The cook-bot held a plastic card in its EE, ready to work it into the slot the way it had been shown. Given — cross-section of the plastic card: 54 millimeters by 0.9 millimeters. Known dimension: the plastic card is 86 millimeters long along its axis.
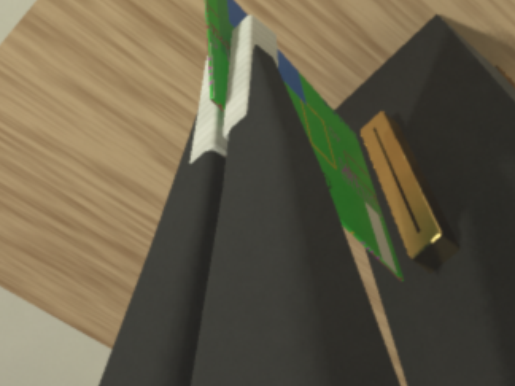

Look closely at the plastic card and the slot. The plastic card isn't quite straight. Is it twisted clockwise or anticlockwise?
clockwise
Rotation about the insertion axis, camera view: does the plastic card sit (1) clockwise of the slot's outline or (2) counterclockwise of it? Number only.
1
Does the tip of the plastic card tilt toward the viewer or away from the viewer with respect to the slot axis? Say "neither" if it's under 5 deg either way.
away
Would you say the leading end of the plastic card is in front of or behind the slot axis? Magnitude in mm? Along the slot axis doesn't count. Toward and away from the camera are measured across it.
in front, 12.9 mm
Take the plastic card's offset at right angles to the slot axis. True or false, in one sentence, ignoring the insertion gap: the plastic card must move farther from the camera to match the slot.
True, it must move farther from the camera.
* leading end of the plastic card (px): [376, 199]
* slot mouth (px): [393, 173]
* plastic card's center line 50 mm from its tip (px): [287, 107]
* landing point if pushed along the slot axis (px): [396, 215]
